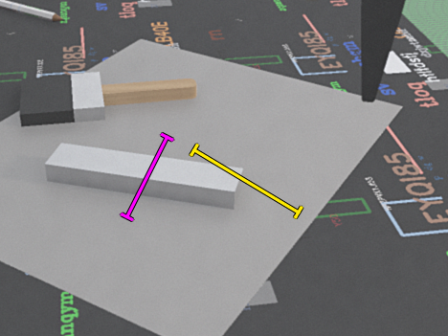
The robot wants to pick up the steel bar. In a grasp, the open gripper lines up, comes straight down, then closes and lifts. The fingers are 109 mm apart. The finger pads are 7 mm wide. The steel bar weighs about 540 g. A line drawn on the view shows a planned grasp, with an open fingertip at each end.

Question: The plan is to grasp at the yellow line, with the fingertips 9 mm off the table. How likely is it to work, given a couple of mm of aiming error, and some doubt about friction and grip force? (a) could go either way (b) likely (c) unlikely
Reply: c
